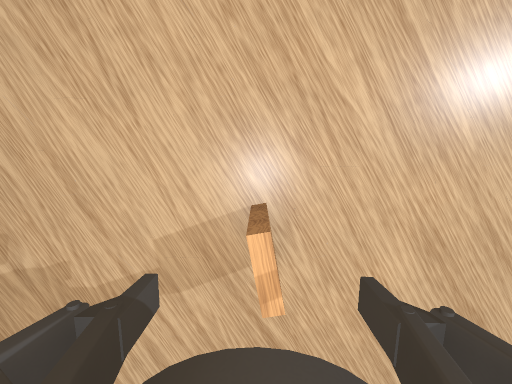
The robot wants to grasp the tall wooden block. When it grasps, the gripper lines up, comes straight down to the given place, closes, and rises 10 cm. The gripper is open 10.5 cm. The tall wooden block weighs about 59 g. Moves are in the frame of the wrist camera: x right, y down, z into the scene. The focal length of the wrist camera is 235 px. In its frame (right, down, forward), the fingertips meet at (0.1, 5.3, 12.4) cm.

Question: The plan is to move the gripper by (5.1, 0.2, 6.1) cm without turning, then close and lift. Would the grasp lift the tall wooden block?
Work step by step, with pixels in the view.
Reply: Open fingertips: (255, 260) and (390, 262)
Their height above the table: 7.3 cm
Way in: a finger hits the tall wooden block at (254, 261).
Answer: No.
